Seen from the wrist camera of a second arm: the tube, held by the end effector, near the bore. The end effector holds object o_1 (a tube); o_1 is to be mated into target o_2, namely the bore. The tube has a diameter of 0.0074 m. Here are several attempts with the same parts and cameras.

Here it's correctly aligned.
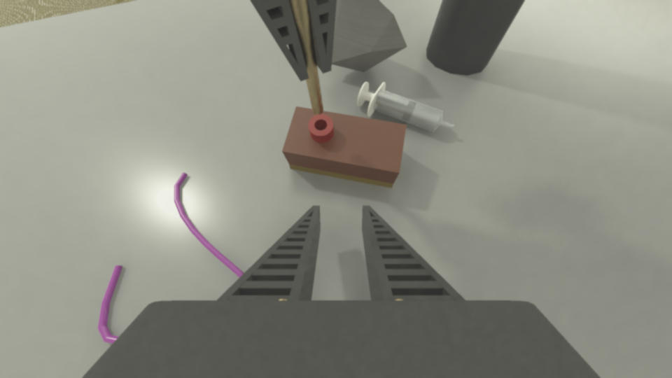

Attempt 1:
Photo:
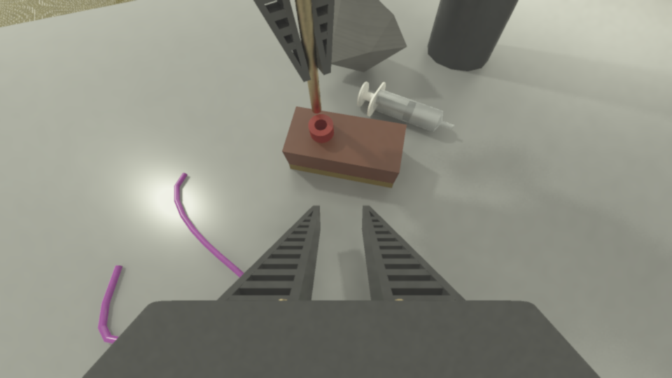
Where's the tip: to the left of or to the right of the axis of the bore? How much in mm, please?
Left, 0.8 mm
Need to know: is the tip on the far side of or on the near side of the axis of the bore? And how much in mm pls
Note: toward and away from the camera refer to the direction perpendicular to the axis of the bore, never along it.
Far side, 12.3 mm
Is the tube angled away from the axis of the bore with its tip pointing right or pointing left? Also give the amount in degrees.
Left, 2.3 degrees
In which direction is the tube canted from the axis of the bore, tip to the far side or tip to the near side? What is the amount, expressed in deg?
Near side, 0.6 degrees
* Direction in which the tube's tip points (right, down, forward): [-0.01, 0.33, 0.95]

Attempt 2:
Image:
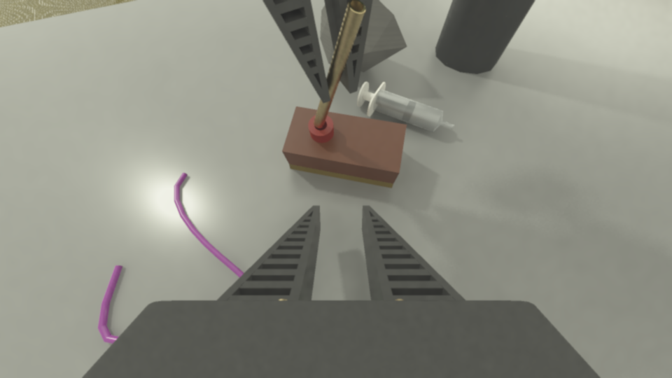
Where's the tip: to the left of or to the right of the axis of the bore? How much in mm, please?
Left, 1.3 mm
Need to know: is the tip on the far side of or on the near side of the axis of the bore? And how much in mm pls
Near side, 0.5 mm
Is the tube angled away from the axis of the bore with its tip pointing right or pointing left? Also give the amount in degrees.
Left, 16.1 degrees
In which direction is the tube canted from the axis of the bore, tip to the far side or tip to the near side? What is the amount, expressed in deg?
Far side, 3.3 degrees
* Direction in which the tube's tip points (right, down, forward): [-0.26, 0.29, 0.92]

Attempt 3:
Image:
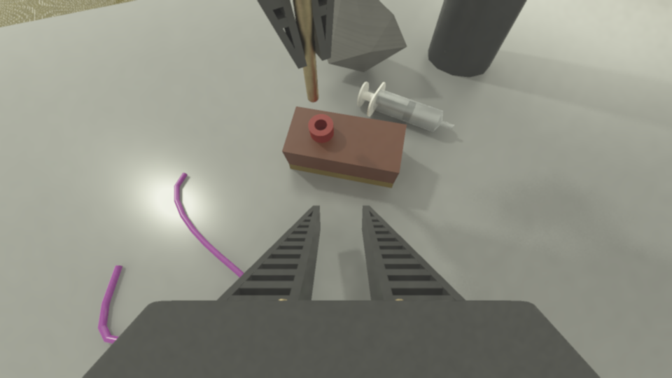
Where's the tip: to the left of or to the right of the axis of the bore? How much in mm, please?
Left, 1.6 mm
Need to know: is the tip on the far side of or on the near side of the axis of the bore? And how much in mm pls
Far side, 5.4 mm
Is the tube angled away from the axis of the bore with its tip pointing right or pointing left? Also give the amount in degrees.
Left, 2.8 degrees
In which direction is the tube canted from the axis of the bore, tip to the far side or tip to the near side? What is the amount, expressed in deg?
Far side, 6.3 degrees
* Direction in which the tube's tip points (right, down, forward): [-0.05, 0.21, 0.98]

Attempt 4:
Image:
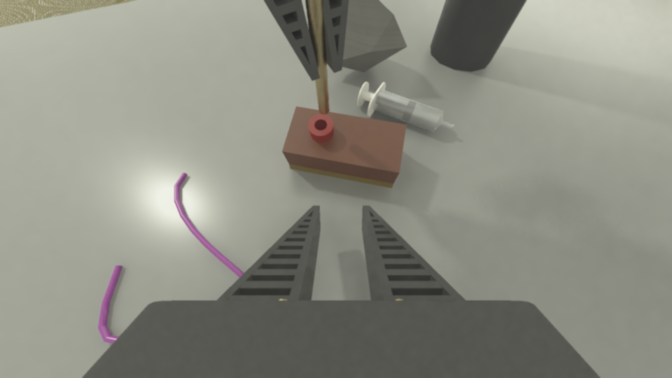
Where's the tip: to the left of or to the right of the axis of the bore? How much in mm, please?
Right, 4.1 mm
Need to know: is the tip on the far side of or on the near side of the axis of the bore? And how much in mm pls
Far side, 3.2 mm
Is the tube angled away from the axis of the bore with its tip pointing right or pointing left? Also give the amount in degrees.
Left, 1.9 degrees
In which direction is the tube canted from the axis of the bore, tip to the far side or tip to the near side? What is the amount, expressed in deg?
Near side, 1.7 degrees
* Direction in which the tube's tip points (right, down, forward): [-0.01, 0.34, 0.94]

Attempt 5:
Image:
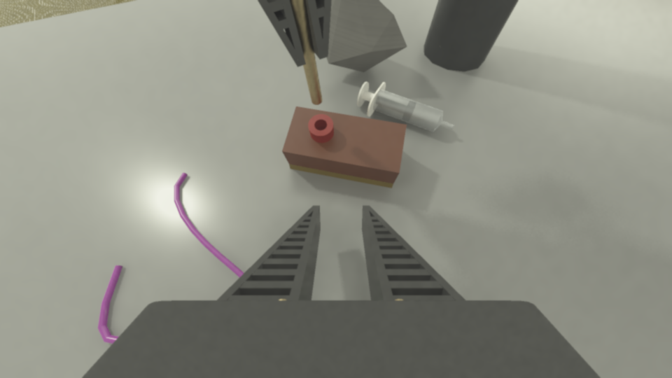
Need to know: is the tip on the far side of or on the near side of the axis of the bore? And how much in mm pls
Far side, 6.7 mm
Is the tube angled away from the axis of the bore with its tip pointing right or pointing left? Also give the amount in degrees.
Right, 1.0 degrees
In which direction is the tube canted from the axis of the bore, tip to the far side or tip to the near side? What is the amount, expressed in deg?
Near side, 1.8 degrees
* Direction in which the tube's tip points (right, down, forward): [0.04, 0.34, 0.94]

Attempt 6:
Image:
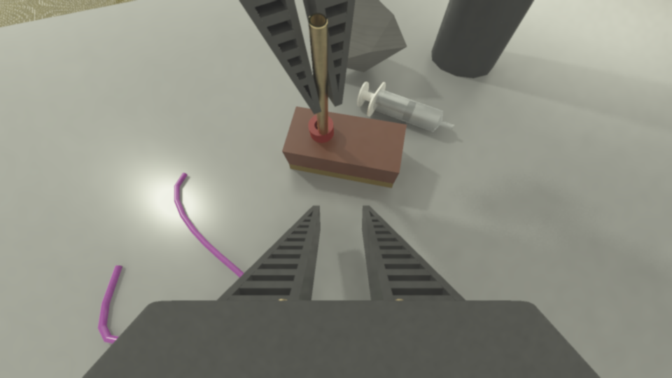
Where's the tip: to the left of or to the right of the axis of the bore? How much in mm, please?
Right, 1.1 mm
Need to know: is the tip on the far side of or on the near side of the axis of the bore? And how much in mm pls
Near side, 6.2 mm
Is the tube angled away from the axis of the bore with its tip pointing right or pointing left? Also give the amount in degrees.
Left, 3.3 degrees
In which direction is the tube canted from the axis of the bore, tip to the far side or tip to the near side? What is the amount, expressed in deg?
Far side, 4.2 degrees
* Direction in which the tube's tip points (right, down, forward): [-0.05, 0.25, 0.97]

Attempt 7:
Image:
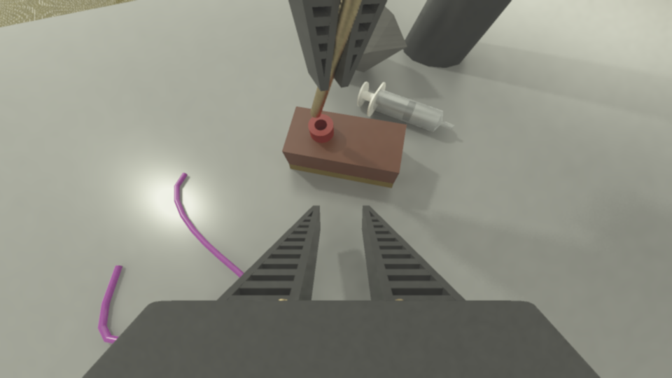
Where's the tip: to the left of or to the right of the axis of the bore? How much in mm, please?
Left, 2.0 mm
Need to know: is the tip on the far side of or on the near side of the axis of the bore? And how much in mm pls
Far side, 2.0 mm
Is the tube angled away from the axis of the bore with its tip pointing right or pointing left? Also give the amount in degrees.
Left, 15.9 degrees
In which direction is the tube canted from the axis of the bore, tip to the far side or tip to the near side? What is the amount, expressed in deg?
Far side, 6.3 degrees
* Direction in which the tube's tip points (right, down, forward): [-0.27, 0.25, 0.93]
